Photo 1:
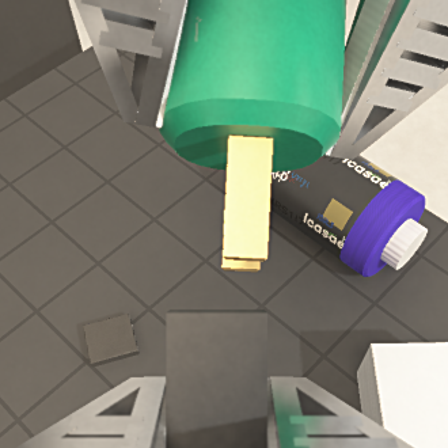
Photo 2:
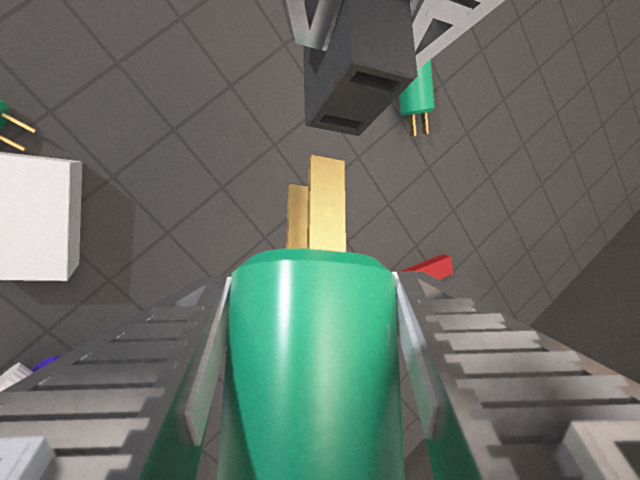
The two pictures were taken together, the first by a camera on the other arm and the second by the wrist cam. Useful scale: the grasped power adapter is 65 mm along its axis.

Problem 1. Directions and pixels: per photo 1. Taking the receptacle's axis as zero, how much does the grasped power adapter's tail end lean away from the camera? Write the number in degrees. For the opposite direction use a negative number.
-1

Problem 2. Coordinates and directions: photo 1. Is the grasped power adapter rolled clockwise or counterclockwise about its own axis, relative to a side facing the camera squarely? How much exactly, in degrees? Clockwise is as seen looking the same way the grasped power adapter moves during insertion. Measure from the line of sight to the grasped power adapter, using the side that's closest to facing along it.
Counterclockwise, 3 degrees

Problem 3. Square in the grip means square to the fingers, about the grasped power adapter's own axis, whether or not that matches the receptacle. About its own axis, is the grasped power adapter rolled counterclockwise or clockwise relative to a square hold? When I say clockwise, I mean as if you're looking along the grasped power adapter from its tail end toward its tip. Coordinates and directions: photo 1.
Clockwise

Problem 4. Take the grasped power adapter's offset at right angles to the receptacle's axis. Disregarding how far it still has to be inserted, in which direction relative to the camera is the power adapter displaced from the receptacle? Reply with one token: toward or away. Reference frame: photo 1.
away

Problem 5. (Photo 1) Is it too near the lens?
No

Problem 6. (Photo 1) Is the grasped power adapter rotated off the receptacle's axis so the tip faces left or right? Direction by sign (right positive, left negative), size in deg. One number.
-3

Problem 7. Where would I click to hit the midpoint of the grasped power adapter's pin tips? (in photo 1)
[242, 266]

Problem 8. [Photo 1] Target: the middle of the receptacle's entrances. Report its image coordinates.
[218, 314]

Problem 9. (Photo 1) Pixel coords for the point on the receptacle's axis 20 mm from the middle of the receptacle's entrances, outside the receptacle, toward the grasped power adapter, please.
[218, 168]

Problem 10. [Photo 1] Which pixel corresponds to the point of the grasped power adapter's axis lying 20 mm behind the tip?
[248, 140]

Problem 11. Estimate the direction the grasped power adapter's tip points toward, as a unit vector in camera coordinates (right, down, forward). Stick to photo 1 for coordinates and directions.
[-0.05, 1.00, -0.02]

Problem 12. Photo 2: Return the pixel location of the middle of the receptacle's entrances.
[356, 105]

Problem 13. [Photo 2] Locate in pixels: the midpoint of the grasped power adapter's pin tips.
[314, 173]

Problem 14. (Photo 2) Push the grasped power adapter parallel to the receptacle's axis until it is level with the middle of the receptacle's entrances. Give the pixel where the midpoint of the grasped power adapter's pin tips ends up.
[313, 133]

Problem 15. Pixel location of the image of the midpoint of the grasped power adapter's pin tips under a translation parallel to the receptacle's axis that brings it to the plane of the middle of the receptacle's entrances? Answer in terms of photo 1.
[242, 319]

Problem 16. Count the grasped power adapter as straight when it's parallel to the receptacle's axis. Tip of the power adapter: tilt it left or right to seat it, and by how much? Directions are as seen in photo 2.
Left by 2°

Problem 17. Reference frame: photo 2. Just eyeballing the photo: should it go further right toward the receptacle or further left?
It should go further right.
